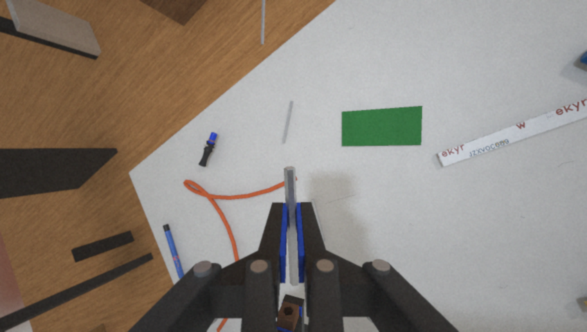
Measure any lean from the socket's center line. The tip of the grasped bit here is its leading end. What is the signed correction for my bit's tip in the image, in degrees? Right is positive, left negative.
-3°

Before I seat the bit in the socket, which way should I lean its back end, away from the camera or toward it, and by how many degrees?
Away from the camera, by 2 degrees.

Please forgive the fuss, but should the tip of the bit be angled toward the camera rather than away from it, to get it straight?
Yes

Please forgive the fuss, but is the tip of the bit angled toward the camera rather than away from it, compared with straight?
No

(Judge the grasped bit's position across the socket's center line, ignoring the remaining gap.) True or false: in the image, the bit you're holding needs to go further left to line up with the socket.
True

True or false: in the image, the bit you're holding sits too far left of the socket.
False

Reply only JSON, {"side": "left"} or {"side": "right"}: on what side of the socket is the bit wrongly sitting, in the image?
{"side": "right"}
